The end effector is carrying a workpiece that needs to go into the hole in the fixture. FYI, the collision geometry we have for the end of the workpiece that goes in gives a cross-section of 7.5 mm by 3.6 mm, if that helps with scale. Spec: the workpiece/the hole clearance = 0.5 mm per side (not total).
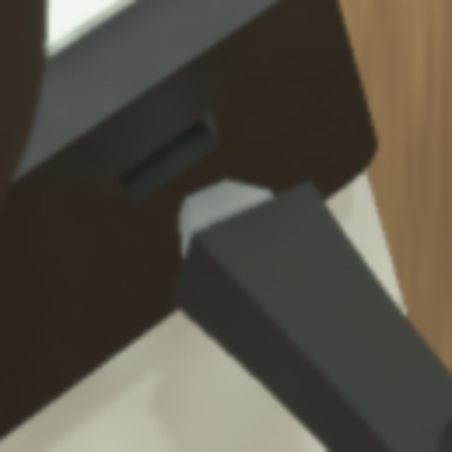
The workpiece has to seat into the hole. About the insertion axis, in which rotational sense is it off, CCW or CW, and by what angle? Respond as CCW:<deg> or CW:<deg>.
CW:27

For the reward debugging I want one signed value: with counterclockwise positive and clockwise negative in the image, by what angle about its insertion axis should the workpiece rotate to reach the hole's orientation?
27°

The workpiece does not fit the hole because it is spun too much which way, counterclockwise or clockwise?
clockwise

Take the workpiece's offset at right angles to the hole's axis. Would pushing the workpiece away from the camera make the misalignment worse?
Yes

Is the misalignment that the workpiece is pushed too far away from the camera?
Yes

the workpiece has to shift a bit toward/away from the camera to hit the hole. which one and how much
toward, 3 mm

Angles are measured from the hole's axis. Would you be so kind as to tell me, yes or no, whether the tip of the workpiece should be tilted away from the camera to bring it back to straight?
Yes

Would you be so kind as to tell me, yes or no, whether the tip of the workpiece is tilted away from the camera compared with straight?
No

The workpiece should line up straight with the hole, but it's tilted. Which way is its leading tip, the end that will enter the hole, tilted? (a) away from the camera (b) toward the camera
b
